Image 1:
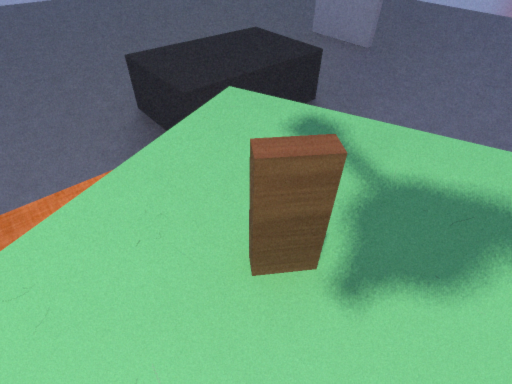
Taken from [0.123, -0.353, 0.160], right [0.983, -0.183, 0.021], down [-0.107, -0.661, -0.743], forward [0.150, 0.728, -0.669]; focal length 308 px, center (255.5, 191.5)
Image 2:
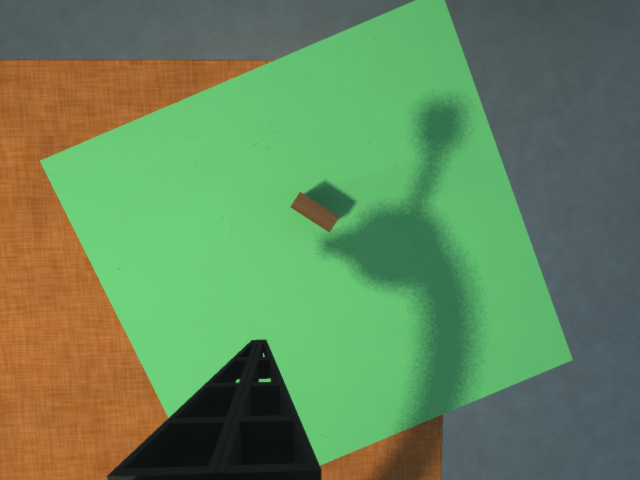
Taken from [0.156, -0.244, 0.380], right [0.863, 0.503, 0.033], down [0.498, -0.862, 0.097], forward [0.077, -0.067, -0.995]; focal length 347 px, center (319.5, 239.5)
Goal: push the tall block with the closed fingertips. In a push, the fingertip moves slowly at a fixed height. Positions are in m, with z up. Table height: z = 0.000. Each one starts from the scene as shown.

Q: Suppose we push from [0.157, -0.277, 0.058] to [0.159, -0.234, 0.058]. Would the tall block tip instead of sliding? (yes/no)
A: yes

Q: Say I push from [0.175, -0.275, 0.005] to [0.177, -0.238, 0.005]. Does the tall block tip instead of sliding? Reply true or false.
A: false
